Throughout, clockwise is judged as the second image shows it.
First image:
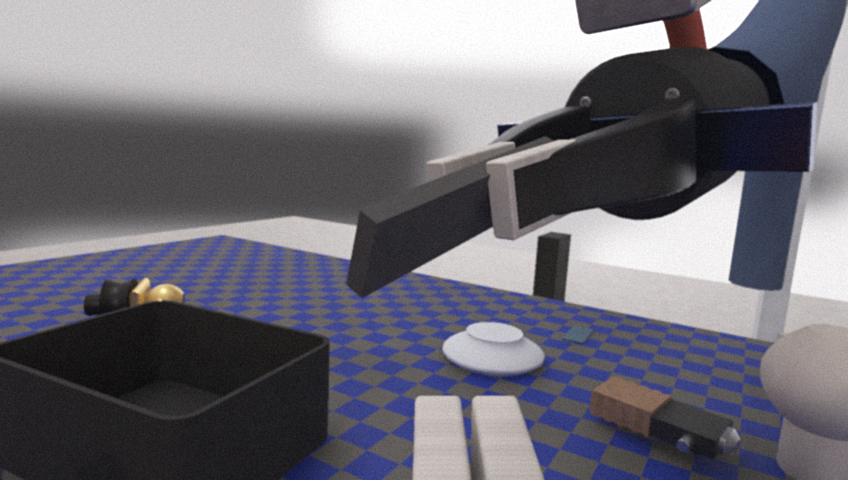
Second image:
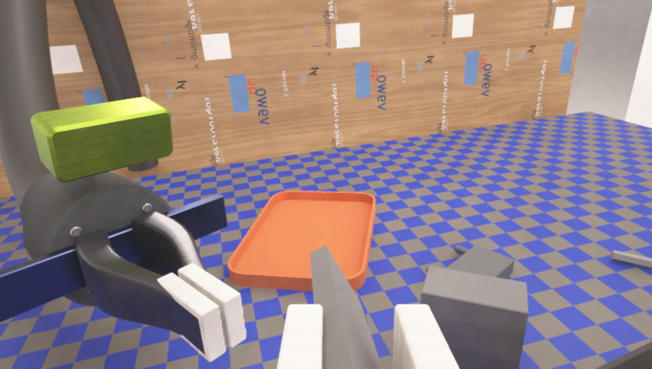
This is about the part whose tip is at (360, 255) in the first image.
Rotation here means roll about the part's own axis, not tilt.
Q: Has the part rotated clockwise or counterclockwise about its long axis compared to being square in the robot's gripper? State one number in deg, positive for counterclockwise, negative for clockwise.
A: +30

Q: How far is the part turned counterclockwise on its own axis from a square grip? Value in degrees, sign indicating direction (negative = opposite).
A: +30
